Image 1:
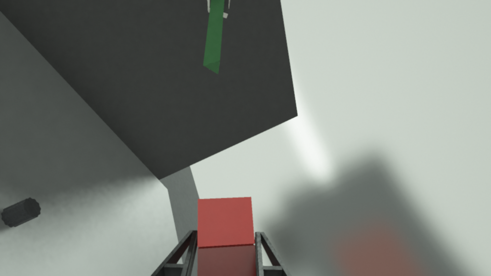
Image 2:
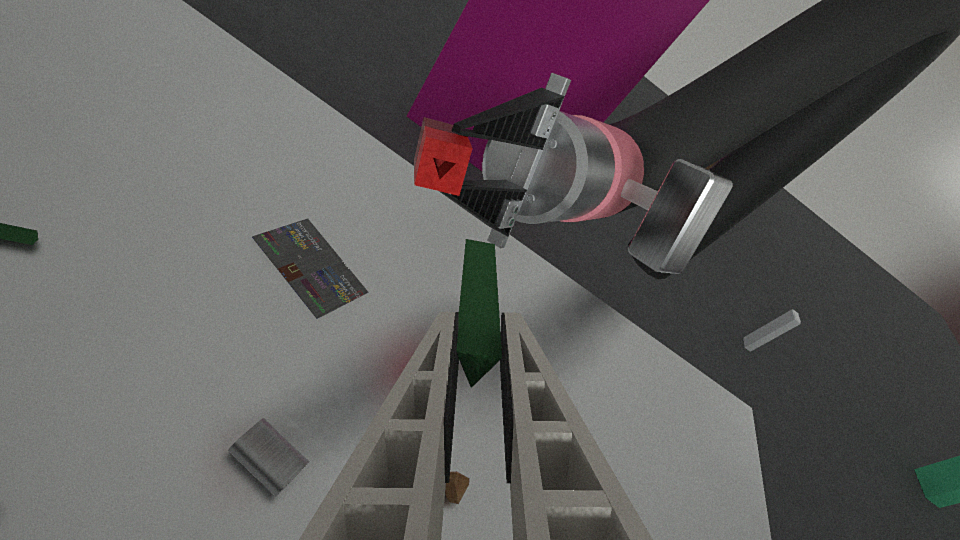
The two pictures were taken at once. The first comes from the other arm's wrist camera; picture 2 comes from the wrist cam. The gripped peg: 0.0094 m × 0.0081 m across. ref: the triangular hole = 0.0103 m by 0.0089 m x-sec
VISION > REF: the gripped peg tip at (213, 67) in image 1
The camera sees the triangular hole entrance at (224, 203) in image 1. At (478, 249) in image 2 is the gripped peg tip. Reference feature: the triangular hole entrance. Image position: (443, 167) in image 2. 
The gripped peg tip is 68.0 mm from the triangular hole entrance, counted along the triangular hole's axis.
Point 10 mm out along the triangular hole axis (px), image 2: (444, 174)
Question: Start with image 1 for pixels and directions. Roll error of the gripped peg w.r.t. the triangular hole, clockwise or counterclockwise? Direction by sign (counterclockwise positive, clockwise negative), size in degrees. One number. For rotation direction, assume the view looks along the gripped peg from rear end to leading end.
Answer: 5
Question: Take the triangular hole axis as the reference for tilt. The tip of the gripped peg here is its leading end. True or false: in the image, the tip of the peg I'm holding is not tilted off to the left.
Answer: False
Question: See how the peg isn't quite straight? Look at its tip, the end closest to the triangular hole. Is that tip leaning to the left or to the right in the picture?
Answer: Left
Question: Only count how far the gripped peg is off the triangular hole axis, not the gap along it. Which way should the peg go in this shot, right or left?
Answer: It should go right.
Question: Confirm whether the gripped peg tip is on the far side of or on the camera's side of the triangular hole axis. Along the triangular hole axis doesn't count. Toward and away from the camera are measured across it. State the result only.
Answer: Camera's side
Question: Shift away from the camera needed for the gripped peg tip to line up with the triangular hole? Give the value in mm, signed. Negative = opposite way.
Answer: 8.7
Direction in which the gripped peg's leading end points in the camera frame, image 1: [0.00, 0.83, -0.56]
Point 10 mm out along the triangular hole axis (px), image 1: (223, 181)
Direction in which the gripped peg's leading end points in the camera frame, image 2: [0.01, -0.38, 0.92]
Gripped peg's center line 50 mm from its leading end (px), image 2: (477, 324)
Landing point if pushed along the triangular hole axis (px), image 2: (460, 178)
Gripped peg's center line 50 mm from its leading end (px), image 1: (218, 11)
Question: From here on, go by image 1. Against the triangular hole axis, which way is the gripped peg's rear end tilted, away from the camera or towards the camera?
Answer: Away
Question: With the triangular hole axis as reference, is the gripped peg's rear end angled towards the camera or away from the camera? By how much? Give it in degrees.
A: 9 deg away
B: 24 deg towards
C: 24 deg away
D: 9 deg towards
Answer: A
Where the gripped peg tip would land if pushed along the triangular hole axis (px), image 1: (216, 199)
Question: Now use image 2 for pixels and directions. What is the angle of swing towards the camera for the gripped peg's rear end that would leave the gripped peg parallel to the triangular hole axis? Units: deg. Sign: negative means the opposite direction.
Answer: -8
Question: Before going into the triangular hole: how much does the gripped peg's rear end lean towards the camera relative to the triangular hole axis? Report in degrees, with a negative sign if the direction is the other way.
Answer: 8
